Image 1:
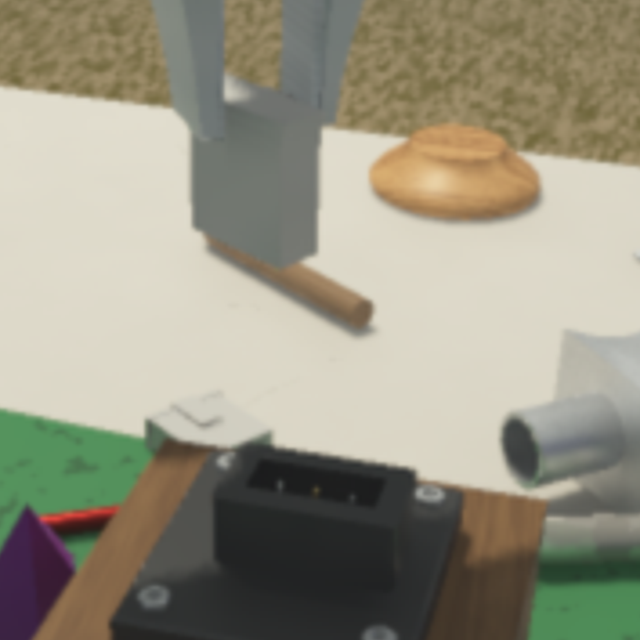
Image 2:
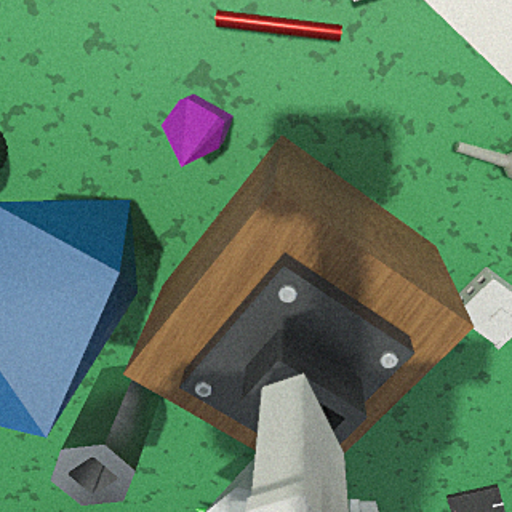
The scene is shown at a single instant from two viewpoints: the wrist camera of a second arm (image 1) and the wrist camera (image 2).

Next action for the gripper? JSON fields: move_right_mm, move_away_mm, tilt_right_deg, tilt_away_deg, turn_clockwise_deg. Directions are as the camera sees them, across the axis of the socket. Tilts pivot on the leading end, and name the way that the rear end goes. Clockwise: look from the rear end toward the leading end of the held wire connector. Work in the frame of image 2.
{"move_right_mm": 0.0, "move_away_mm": 28.1, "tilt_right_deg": 0, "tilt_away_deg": 0, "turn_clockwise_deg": -30}

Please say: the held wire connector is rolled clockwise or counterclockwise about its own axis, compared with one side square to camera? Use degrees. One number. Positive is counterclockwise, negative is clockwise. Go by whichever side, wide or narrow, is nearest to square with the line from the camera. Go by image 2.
22

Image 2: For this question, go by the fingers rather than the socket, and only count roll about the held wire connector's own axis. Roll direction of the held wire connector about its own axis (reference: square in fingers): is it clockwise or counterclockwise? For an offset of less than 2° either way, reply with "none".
Counterclockwise
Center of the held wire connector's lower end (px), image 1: (253, 242)
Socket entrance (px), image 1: (316, 482)
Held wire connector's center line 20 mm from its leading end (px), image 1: (253, 123)
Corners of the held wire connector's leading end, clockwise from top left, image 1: (191, 229), (229, 215), (317, 255), (279, 271)
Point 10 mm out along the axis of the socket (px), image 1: (318, 429)
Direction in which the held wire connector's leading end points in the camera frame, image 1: [-0.04, 0.82, 0.57]
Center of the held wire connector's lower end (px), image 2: (304, 419)
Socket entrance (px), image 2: (304, 409)
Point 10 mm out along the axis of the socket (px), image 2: (304, 443)
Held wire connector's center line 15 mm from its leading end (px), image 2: (304, 495)
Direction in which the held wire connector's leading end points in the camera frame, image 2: [0.00, -0.30, 0.95]
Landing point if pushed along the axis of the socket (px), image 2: (304, 320)
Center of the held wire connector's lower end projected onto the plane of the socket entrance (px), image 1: (253, 399)
